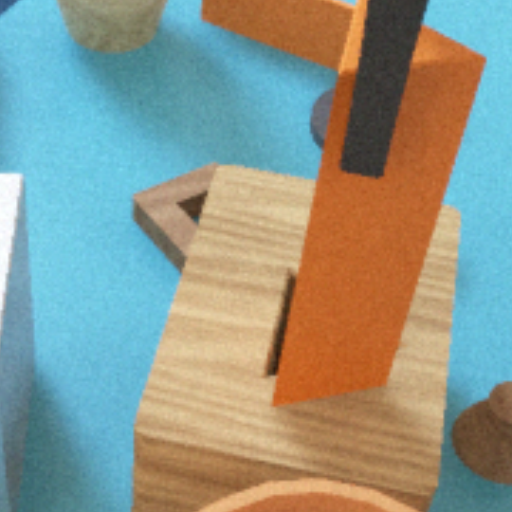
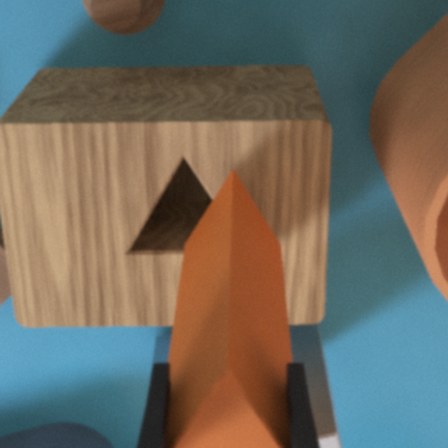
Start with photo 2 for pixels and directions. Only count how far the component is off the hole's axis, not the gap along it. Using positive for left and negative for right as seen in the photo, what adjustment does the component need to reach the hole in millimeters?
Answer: +11.8 mm
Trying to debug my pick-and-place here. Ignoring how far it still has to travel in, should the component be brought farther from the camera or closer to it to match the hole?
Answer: Farther
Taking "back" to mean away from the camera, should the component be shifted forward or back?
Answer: back
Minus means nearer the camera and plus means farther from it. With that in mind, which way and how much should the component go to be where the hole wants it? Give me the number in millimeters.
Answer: +1.5 mm
